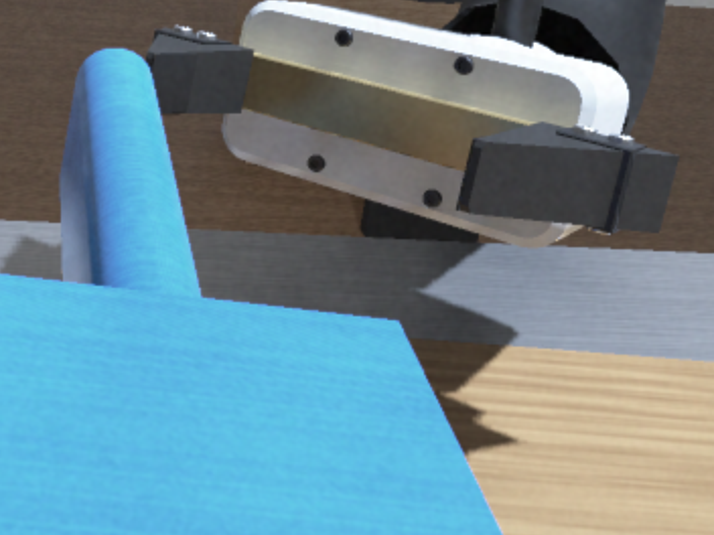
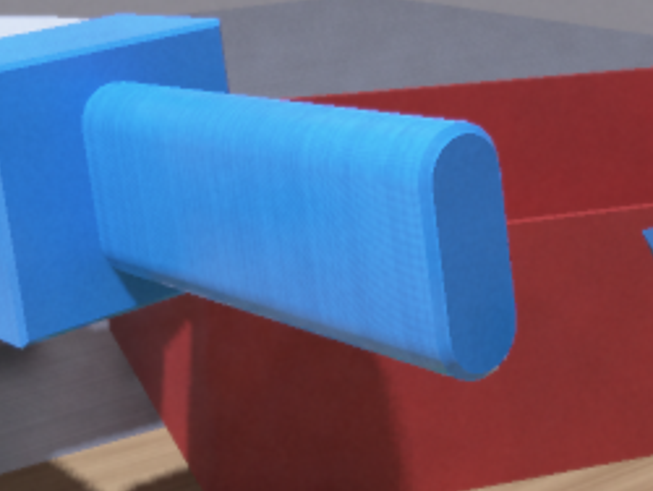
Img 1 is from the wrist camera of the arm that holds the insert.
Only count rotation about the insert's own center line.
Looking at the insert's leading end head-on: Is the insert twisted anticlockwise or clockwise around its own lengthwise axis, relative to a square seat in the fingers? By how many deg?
Anticlockwise, 9 deg
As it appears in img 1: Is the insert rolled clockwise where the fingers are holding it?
Yes
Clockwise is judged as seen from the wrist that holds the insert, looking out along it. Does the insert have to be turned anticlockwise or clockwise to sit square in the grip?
Anticlockwise
